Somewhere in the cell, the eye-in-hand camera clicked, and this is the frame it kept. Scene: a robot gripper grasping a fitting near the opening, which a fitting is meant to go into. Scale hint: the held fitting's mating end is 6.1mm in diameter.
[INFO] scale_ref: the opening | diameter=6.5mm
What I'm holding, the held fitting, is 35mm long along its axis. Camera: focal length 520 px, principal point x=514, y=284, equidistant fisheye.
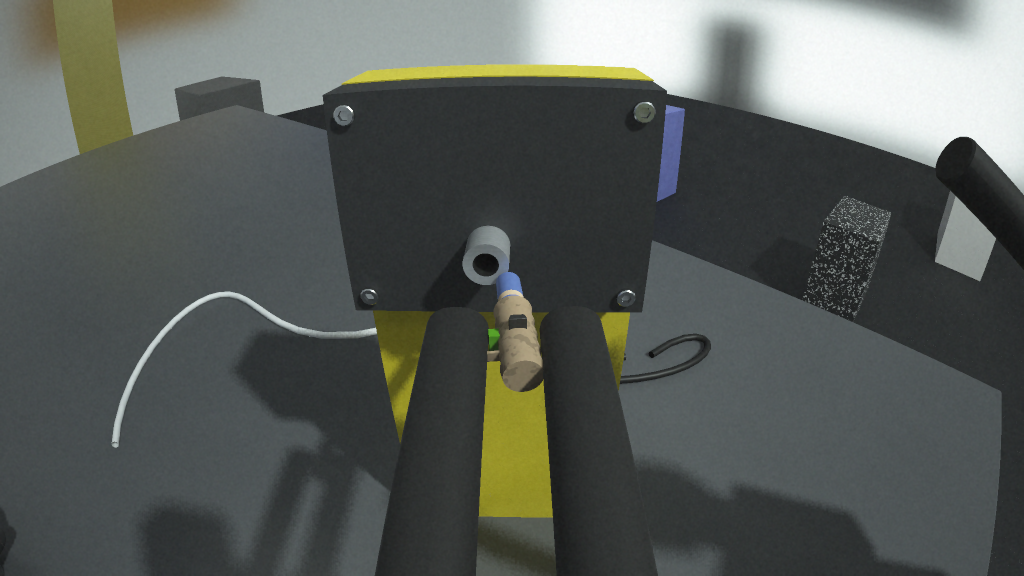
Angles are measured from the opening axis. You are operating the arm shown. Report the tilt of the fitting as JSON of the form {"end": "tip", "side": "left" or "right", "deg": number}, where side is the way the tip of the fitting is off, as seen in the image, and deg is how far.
{"end": "tip", "side": "left", "deg": 7}
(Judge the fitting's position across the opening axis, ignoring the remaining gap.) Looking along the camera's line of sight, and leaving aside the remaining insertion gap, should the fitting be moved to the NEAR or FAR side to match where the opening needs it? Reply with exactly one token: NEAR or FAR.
NEAR
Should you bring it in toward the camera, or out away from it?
In toward the camera
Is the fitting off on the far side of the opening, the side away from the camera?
Yes
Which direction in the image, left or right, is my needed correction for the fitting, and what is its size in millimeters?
Left, 5.9 mm
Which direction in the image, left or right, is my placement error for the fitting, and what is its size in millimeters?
Right, 5.9 mm
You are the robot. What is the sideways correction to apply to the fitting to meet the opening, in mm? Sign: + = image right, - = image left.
-5.9 mm
